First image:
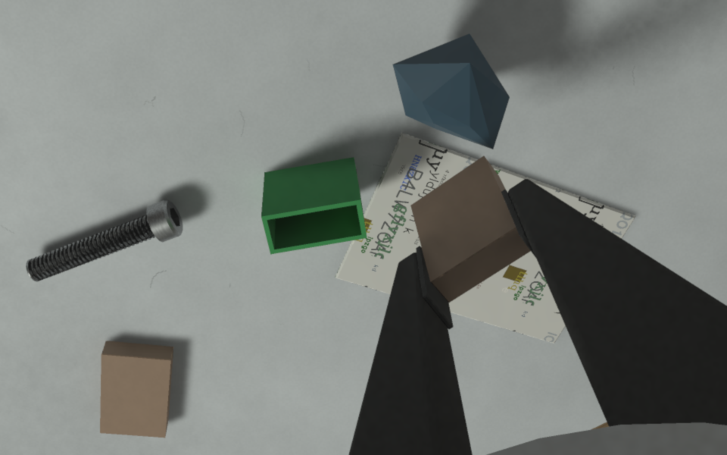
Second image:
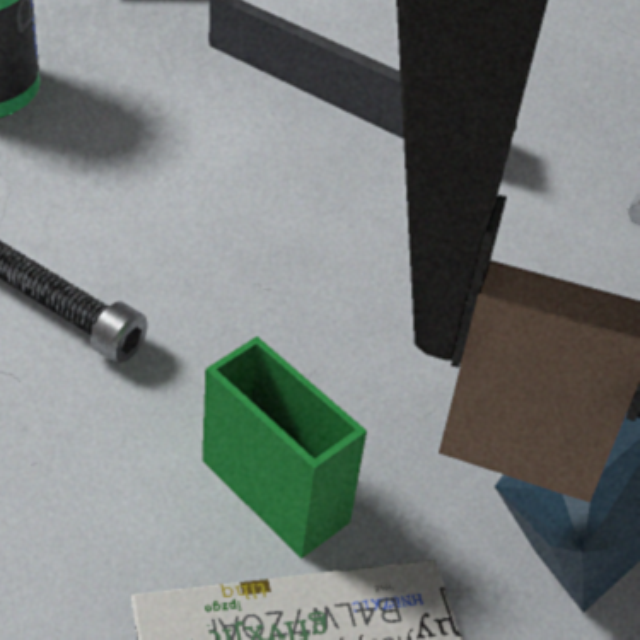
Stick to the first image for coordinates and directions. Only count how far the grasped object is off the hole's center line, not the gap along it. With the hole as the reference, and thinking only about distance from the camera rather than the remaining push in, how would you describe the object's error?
Closer to the camera than the target

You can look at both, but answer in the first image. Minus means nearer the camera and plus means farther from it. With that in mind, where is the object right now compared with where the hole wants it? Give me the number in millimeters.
-10.9 mm

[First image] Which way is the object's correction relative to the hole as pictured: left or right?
Left

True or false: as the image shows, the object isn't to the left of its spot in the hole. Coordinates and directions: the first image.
True

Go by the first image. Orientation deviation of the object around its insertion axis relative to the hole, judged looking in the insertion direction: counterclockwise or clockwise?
counterclockwise
